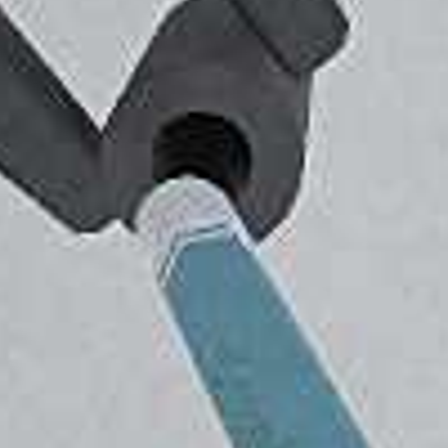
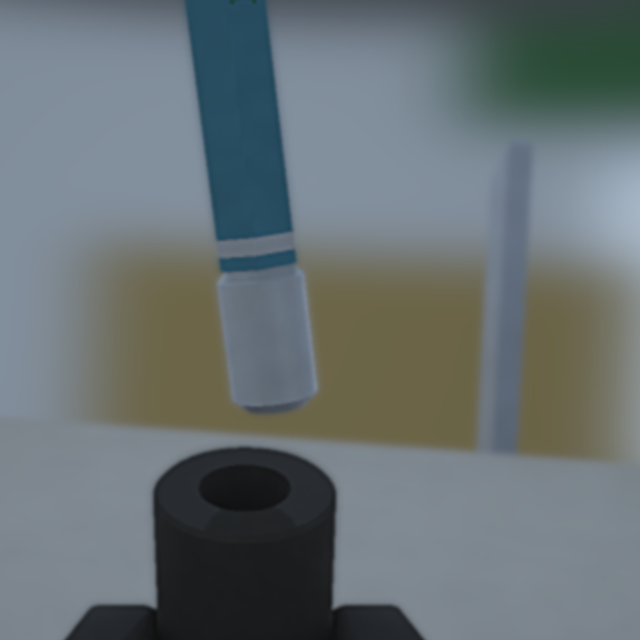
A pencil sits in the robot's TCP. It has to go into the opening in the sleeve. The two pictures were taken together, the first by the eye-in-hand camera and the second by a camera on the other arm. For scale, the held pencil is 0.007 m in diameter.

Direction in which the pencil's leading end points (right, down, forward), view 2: [0.13, 0.98, 0.16]
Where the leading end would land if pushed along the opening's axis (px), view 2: x=275, y=476
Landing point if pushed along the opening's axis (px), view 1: x=189, y=201
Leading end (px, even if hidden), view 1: x=183, y=220
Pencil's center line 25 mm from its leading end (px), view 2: x=237, y=95

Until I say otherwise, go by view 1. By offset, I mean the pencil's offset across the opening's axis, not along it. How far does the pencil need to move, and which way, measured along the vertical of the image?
3.0 mm toward the top
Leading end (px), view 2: x=276, y=405
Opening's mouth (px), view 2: x=244, y=487
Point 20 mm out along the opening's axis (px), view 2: x=244, y=253
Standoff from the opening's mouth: 6.5 mm
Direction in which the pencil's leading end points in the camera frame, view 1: [-0.30, -0.27, 0.91]

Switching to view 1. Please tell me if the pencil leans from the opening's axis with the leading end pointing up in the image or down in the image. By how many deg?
Up, 4°

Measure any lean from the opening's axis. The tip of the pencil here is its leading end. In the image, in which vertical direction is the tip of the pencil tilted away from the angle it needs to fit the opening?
Up
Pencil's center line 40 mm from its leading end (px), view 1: x=288, y=423
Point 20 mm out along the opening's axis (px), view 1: x=182, y=221
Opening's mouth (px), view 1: x=201, y=161

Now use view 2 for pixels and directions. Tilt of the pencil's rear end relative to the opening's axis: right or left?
Left

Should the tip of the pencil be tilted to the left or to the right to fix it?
The tip should be tilted to the left.

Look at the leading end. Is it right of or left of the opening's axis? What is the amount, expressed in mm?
Right, 2.5 mm

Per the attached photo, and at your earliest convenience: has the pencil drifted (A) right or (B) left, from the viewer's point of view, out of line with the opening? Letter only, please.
A

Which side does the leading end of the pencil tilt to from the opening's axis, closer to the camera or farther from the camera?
Closer

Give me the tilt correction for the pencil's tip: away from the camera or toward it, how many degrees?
Away from the camera, 11°
